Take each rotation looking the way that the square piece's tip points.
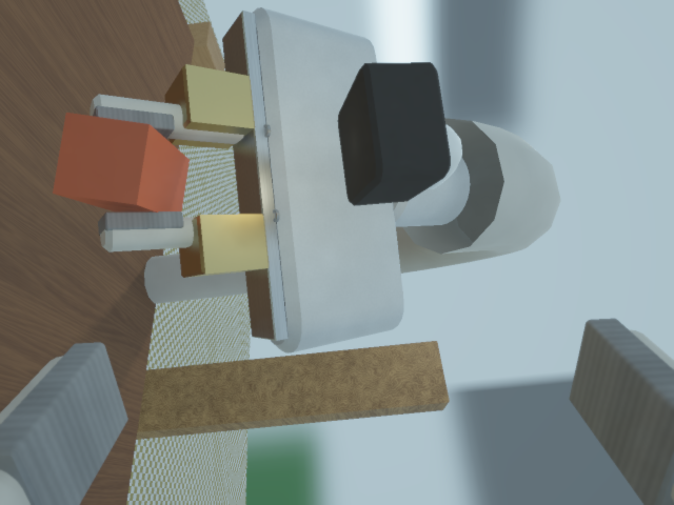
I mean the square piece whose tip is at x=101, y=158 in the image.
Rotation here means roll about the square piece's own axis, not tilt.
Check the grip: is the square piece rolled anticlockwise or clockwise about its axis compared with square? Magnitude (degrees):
14° anticlockwise
